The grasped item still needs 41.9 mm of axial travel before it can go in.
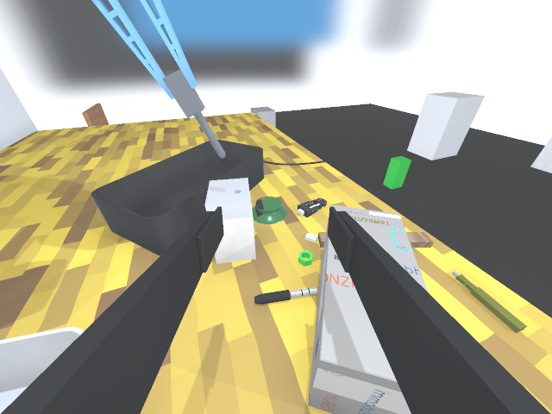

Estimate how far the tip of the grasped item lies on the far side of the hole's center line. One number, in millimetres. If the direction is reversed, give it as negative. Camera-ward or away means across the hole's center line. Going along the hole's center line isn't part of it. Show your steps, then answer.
Tip at (223, 157), hole at (237, 191)
Gap along the axis ≈ 41.9 mm
Pushed straight in, it lands at (229, 194)
Its miss has a component of 1.5 px closer to the camera
Scale that way ≈ 0.48 px/mm
Offset = 1.5 / 0.48 = 3.1 mm
Answer: -3.1
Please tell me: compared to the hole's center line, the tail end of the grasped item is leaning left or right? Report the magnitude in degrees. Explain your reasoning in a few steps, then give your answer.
Tip at (223, 157)
50 mm back along its center line: (193, 107)
If it were straight, that would be at (216, 101)
The difference has a component of 23.8 px left
At about 1.23 px/mm, that's 23.8 / 1.23 = 19.3 mm
Its tail end leans asin(19.3 / 50) = 23° that way, so its tip points right
Answer: Left, 23 deg
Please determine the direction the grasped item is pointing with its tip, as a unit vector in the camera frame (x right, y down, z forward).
[0.39, 0.75, 0.53]
